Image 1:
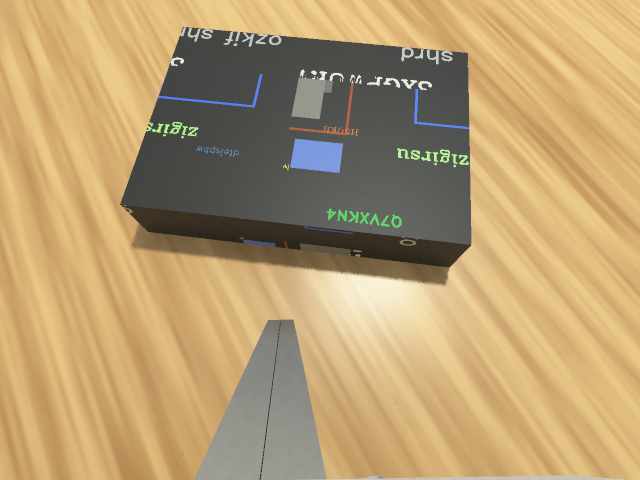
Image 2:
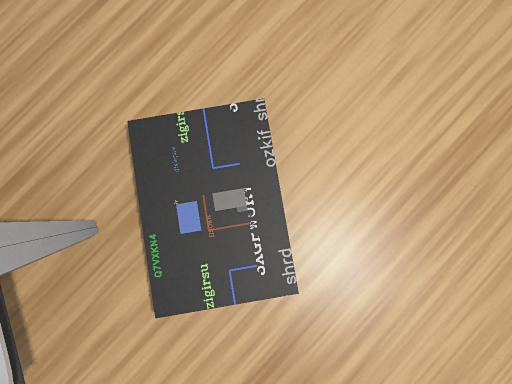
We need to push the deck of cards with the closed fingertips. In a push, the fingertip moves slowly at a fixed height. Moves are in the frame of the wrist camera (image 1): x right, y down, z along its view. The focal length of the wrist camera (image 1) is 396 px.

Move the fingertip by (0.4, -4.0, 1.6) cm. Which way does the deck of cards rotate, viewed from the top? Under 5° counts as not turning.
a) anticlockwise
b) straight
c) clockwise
b

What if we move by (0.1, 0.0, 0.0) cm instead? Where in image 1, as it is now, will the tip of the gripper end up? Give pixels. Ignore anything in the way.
(287, 332)
